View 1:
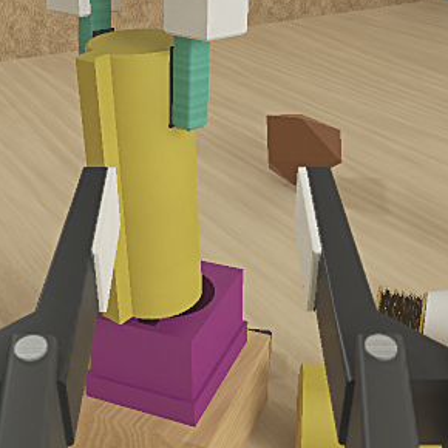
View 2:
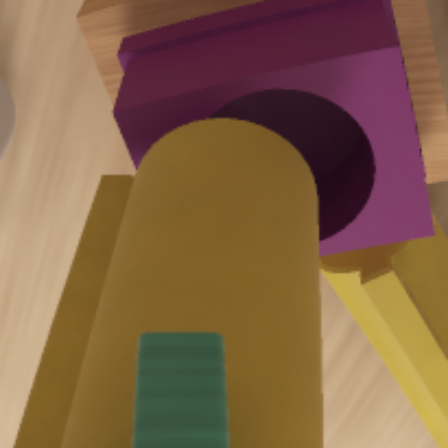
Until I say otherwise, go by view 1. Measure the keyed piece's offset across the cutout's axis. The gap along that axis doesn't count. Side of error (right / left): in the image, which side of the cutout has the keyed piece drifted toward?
Left

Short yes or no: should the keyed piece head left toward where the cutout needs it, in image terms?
No

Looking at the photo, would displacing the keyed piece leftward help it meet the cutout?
No

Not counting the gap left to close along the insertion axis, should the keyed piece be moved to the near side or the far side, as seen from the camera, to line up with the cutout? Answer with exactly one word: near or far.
far

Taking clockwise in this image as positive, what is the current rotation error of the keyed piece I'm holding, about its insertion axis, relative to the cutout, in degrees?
+18°

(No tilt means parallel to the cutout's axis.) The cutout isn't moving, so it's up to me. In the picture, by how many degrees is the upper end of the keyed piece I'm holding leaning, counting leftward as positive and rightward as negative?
2°

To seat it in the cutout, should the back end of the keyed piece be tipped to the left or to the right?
right
